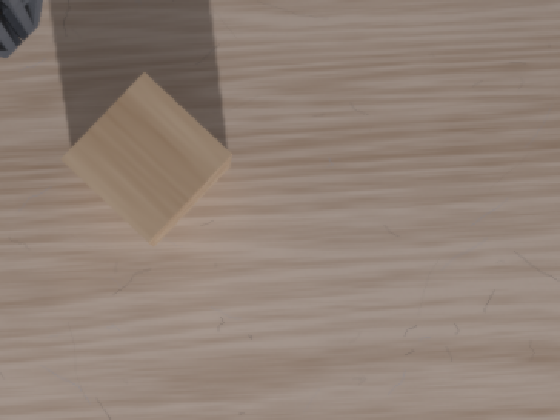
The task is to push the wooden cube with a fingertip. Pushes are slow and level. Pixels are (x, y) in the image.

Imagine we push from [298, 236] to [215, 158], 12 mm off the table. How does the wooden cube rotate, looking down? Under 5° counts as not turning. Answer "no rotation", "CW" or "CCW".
CCW
